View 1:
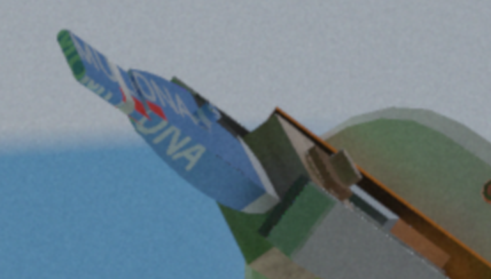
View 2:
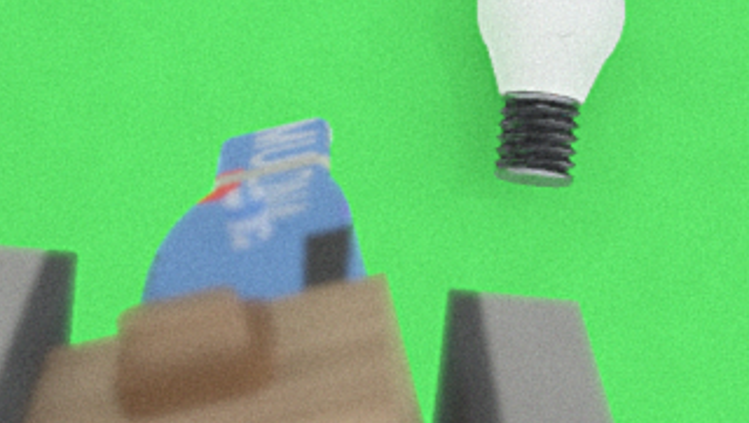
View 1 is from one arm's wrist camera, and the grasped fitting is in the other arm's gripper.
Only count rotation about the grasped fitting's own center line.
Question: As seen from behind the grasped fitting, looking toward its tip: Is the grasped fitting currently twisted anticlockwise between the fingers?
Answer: yes
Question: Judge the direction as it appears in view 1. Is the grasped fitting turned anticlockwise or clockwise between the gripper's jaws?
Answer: clockwise
